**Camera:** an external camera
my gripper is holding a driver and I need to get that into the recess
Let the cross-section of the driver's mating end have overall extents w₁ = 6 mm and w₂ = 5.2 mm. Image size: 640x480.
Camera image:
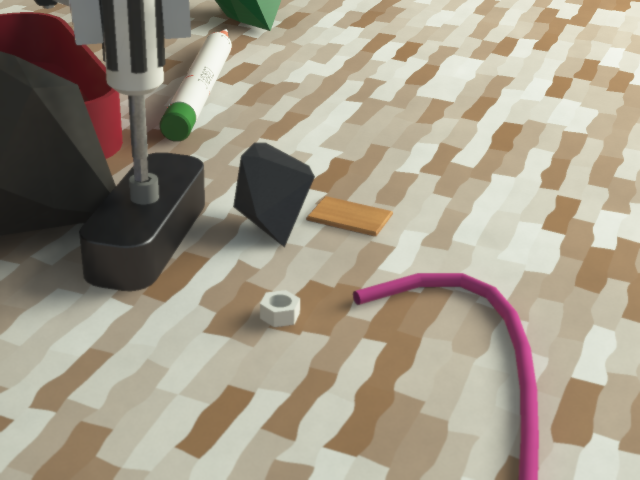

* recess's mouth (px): (143, 179)
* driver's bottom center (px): (141, 179)
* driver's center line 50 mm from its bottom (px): (133, 56)
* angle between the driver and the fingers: 85°
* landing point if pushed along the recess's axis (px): (141, 181)
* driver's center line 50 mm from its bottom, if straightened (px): (133, 56)

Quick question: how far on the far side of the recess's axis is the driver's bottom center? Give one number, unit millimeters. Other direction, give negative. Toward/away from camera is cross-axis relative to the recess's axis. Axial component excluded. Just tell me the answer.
-2.3

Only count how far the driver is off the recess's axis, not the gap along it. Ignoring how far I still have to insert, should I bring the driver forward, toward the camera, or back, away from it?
I should bring it back.

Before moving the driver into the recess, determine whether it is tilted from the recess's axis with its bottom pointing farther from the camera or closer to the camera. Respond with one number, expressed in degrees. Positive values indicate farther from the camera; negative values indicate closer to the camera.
0

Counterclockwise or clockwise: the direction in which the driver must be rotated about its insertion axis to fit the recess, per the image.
clockwise

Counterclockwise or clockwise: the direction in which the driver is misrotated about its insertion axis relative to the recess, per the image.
counterclockwise
